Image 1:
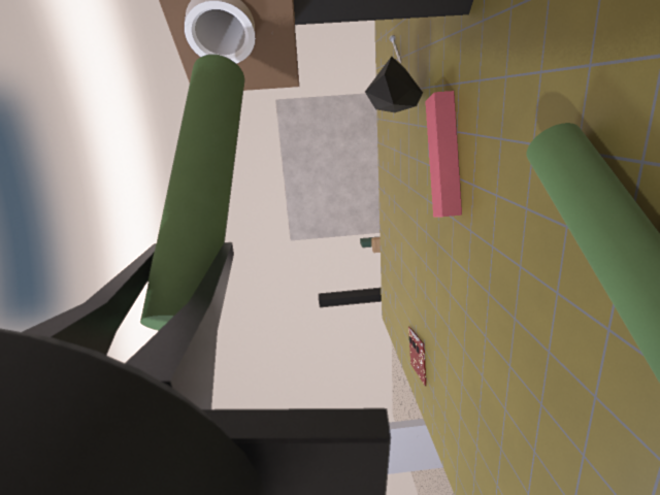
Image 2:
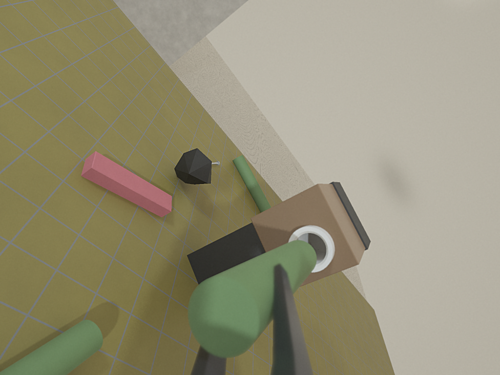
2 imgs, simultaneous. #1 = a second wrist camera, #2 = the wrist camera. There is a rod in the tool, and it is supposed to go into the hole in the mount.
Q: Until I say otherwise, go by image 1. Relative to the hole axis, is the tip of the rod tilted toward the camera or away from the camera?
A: toward
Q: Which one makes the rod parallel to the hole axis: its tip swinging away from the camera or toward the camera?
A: away
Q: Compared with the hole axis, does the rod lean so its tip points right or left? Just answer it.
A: right
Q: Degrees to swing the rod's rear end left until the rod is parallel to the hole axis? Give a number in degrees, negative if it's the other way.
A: -5
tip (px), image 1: (219, 76)
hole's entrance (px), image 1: (220, 35)
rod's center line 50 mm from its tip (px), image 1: (201, 180)
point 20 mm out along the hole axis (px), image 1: (219, 66)
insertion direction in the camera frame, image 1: [-0.11, -0.88, 0.46]
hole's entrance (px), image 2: (309, 249)
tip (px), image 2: (298, 258)
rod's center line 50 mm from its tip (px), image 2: (274, 276)
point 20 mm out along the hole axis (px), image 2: (301, 256)
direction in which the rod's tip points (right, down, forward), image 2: [0.34, 0.07, 0.94]
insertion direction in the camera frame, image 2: [0.41, -0.01, 0.91]
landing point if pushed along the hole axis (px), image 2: (309, 249)
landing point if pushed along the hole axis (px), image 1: (220, 35)
